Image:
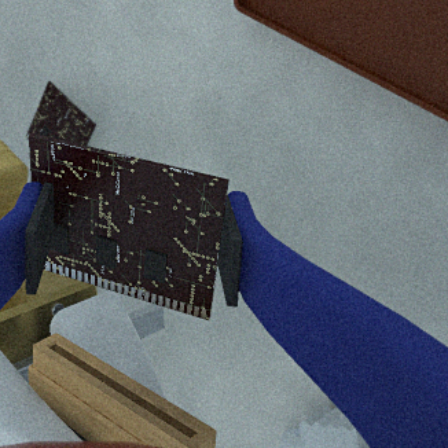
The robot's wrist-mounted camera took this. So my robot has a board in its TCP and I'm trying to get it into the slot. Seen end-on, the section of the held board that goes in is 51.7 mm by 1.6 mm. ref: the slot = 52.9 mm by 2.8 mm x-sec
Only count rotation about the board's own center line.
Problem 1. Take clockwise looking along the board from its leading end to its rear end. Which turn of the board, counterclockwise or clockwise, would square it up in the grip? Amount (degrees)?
18 deg clockwise
